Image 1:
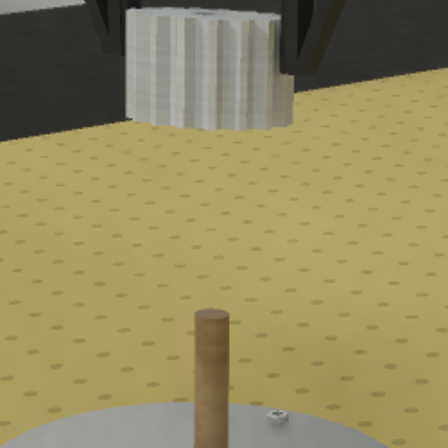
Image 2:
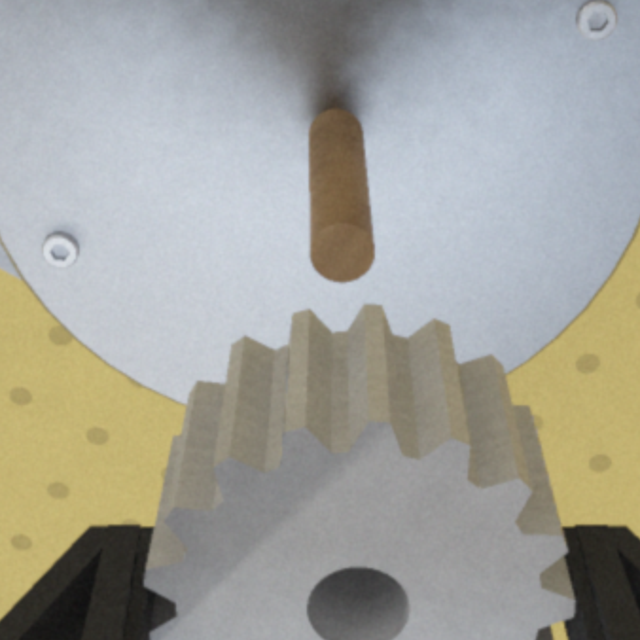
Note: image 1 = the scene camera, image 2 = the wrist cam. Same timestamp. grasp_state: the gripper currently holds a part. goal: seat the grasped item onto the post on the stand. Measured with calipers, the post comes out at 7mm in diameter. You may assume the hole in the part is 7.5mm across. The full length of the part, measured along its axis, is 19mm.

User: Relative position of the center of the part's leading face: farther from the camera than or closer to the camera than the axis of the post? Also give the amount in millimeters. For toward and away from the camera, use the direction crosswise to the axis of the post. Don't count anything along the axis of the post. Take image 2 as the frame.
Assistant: farther, 1.8 mm
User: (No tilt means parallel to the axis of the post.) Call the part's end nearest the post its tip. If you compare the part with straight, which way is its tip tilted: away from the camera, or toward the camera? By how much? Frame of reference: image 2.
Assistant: Away from the camera, 3 degrees
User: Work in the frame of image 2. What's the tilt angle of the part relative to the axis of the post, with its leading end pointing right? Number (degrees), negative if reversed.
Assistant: 1
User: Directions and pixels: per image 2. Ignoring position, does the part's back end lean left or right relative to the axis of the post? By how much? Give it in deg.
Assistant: left, 1 degree
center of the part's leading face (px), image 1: (210,119)
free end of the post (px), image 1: (212,313)
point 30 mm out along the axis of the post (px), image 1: (213,162)
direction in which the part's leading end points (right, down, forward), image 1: [-0.06, 0.94, 0.35]
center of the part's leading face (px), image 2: (355,471)
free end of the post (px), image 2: (342,253)
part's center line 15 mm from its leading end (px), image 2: (357,576)
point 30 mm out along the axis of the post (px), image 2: (350,401)
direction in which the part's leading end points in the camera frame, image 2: [0.02, -0.46, 0.89]
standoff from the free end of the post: 38.4 mm
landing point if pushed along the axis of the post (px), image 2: (343,268)
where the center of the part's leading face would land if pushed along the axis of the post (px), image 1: (208,316)
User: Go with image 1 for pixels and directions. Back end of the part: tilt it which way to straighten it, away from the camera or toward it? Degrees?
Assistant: Toward the camera, 4°
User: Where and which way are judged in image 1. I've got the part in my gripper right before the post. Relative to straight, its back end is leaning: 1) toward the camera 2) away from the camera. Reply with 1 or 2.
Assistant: 2
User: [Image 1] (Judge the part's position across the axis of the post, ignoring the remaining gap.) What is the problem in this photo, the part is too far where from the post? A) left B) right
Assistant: A
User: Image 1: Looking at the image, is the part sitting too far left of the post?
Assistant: Yes
